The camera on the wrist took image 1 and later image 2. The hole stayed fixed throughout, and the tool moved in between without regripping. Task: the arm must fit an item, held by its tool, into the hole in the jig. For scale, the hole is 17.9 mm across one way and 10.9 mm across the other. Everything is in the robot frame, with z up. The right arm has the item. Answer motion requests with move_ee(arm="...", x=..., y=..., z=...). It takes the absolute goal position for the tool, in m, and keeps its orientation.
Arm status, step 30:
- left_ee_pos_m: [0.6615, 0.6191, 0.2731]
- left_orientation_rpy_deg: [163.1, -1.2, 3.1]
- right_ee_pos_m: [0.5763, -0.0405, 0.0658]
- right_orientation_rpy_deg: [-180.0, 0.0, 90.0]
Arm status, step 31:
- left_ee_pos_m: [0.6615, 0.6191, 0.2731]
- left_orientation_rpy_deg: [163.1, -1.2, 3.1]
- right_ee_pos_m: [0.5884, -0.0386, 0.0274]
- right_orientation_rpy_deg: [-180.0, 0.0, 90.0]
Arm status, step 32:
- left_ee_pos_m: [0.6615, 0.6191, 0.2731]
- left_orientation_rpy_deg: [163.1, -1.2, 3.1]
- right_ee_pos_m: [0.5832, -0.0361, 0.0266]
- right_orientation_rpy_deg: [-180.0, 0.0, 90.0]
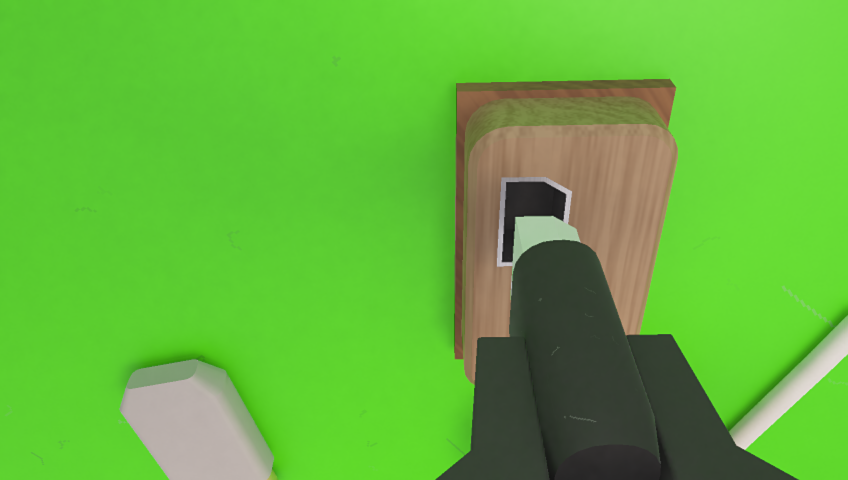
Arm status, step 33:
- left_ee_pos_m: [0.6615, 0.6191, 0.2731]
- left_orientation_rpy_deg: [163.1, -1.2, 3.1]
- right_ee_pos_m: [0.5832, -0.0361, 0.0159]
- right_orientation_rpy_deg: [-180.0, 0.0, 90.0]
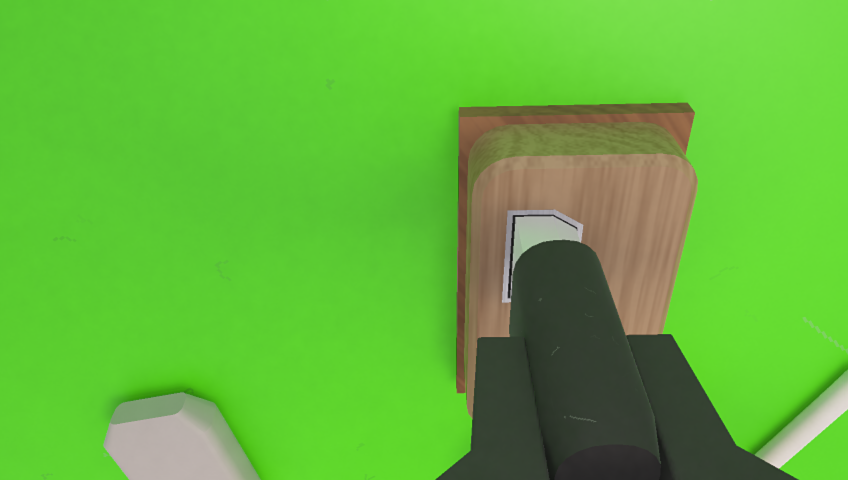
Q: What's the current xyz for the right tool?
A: [0.5832, -0.0361, 0.0159]
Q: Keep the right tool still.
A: move_ee(arm="right", x=0.5832, y=-0.0361, z=0.0159)
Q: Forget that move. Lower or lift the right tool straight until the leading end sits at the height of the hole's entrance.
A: move_ee(arm="right", x=0.5832, y=-0.0361, z=0.0157)
